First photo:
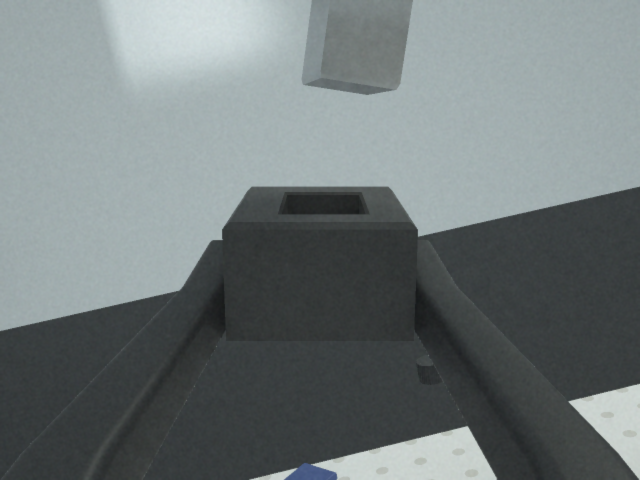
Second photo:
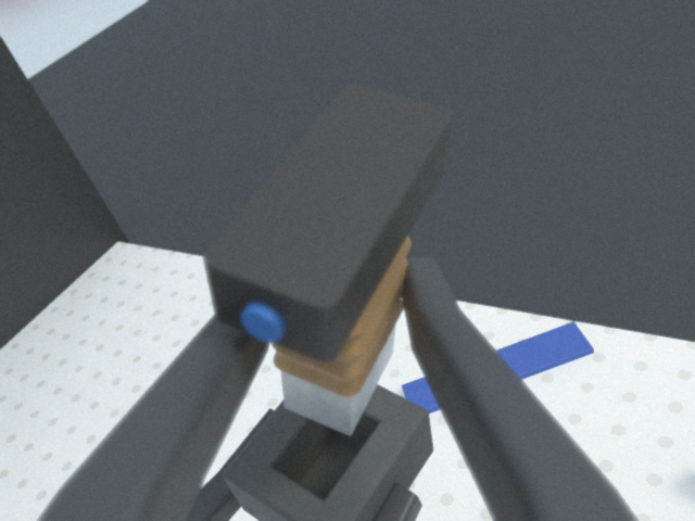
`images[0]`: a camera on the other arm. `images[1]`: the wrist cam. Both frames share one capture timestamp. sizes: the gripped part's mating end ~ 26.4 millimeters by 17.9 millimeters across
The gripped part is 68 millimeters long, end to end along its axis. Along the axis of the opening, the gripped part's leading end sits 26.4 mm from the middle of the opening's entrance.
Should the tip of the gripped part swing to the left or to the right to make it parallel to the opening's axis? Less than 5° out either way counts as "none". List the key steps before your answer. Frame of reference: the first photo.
Tip at (346, 87)
10 mm back along its center line: (352, 43)
If it were straight, that would be at (346, 43)
The difference has a component of 5.7 px to the right
At about 4.29 px/mm, that's 5.7 / 4.29 = 1.3 mm
Its tail end leans asin(1.3 / 10) = 7° that way, so its tip points to the left
Answer: right

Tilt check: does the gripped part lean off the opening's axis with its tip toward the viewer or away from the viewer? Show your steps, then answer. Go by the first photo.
If it were straight, the gripped part would be seen about 89° from end-on
It's seen about 95° from end-on
Its tail end leans 95 - 89 = 6° away from the viewer, so its tip points toward the viewer
Answer: toward

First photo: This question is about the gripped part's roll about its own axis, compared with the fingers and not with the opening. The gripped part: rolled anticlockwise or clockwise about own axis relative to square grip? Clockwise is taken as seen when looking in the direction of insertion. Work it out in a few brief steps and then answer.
Across its tip, its midline runs from (311, 81) to (380, 92)
Square in the fingers, that would run from (317, 81) to (373, 92)
So it's rolled about 25° clockwise
Answer: clockwise

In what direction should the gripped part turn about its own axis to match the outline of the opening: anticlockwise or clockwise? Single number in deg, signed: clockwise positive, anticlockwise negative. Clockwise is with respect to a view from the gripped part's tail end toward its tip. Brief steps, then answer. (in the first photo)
Across its tip, its midline runs from (311, 81) to (380, 92)
Matched to the opening, that would run from (310, 82) to (382, 92)
So it's rolled about 10° anticlockwise
Answer: 10

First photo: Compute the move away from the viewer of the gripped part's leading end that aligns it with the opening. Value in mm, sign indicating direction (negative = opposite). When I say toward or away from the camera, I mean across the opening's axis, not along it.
-7.0

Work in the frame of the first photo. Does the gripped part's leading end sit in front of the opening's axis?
no
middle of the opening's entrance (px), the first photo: (323, 202)
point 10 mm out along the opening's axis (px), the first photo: (323, 159)
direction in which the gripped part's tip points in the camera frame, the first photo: [-0.14, 0.98, 0.15]
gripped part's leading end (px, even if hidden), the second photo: (340, 382)
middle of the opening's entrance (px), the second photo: (325, 443)
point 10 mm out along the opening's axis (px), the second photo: (319, 425)
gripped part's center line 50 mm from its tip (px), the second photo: (341, 246)
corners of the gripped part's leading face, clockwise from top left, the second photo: (332, 335), (390, 357), (349, 435), (287, 408)
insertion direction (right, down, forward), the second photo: [0.15, 0.67, 0.72]
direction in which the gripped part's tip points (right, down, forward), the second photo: [-0.01, 0.68, 0.74]
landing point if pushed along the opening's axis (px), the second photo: (355, 433)
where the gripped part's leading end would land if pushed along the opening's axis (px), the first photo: (345, 197)

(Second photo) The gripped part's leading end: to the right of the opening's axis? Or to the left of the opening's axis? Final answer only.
right

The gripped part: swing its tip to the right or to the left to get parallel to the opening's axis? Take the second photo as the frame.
right

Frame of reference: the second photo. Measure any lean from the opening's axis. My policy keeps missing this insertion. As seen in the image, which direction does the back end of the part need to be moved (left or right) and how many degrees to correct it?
Left, 9 degrees
